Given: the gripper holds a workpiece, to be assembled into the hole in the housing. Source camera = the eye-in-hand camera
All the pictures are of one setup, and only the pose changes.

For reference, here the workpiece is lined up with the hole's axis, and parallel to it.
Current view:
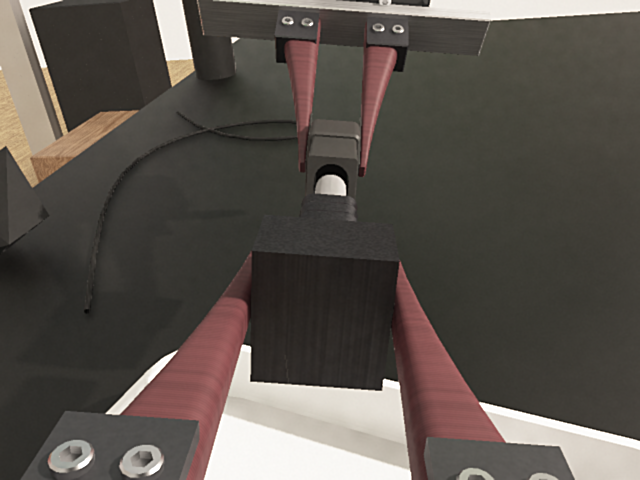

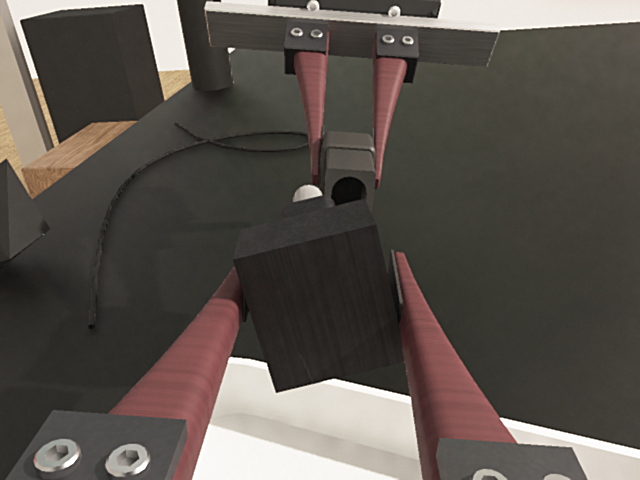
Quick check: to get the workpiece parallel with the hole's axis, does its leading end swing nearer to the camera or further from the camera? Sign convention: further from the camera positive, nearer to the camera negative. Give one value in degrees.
-4

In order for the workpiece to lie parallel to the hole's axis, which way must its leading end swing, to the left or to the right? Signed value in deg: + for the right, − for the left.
4
